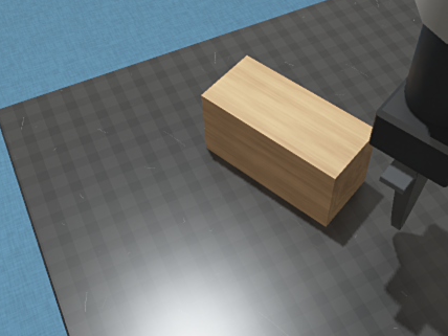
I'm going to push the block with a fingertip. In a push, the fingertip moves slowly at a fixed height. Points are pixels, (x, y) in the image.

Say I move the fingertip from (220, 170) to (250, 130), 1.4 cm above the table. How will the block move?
It slides, and turns clockwise by about 35° (seen from above).
